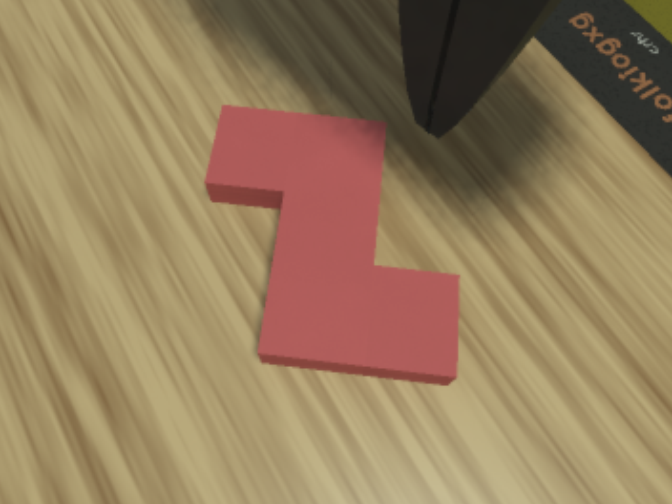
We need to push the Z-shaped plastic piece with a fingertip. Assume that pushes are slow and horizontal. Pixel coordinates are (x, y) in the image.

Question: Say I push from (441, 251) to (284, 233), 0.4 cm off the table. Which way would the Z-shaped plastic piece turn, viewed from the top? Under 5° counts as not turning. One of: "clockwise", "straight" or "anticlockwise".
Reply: straight
